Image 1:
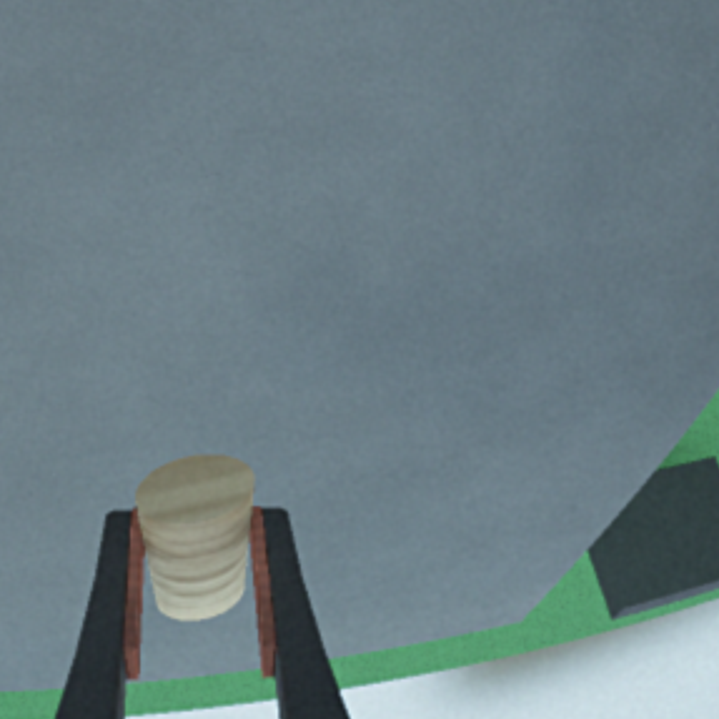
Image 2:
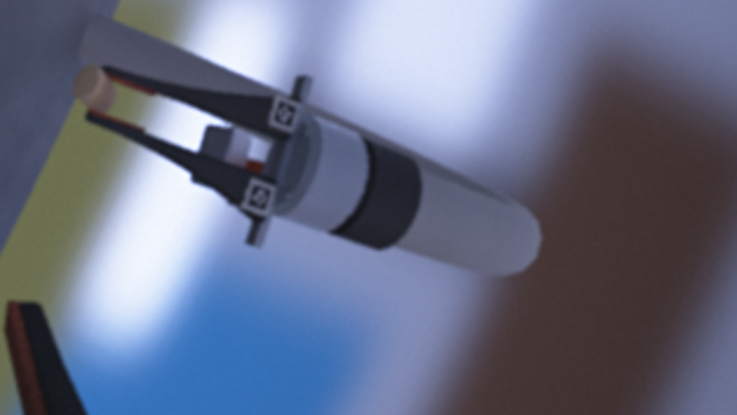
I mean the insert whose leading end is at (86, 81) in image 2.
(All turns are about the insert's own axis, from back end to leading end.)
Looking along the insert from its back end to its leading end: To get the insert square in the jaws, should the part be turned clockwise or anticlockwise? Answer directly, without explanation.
Clockwise
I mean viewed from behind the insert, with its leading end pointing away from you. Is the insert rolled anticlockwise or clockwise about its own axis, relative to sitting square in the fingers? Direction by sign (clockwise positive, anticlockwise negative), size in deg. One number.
-13
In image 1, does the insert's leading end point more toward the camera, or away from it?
Away
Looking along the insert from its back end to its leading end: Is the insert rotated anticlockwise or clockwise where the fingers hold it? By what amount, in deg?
Anticlockwise, 13 degrees
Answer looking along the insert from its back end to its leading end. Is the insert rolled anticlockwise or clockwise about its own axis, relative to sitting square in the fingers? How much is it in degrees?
Anticlockwise, 13 degrees
